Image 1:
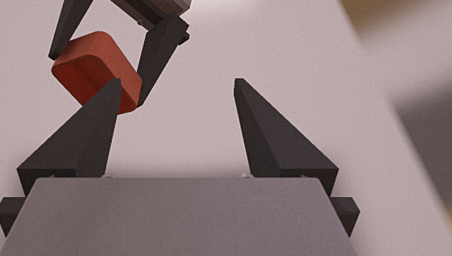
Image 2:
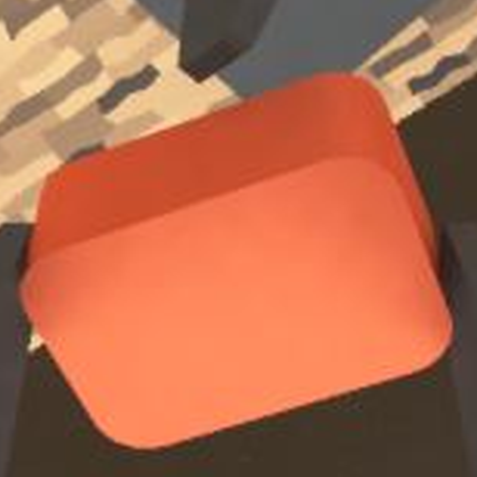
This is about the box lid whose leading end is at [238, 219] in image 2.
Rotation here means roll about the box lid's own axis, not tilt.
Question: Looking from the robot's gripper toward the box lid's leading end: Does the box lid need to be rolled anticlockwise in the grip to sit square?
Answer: no
